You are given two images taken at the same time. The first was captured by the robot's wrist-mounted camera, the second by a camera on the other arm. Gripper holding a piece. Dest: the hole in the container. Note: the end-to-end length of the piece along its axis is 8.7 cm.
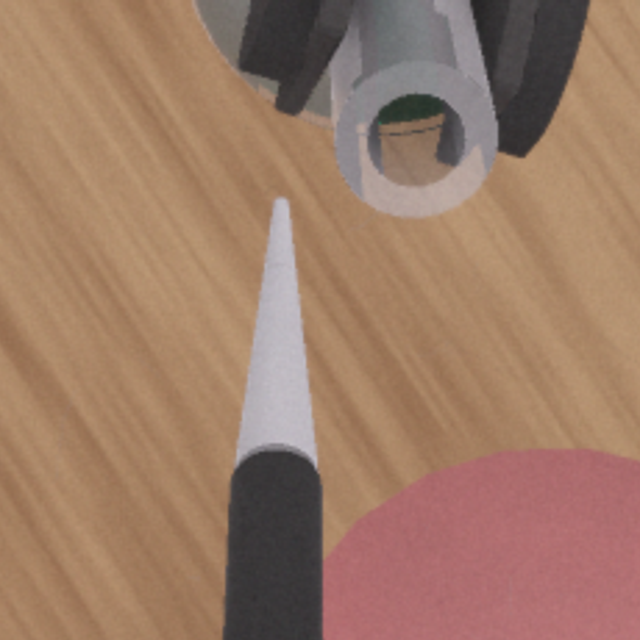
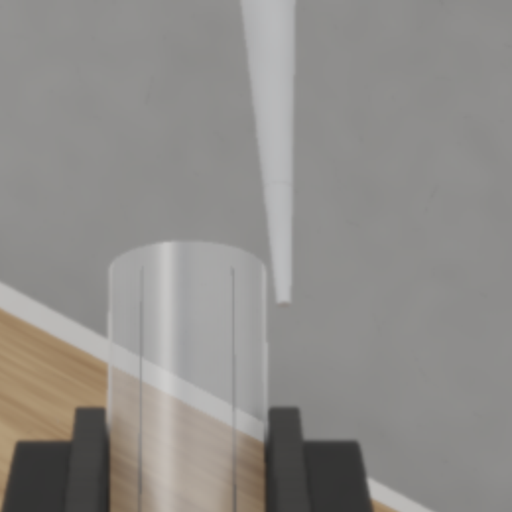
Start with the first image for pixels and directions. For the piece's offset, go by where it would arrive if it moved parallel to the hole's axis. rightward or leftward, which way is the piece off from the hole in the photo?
leftward

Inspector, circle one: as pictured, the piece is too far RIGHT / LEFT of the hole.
Left

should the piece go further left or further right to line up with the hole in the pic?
further right

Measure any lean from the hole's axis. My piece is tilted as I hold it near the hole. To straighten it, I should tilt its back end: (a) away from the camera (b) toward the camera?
b

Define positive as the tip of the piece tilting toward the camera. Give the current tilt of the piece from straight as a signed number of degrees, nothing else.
6

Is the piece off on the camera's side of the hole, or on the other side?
the other side

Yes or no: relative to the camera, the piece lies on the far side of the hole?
Yes
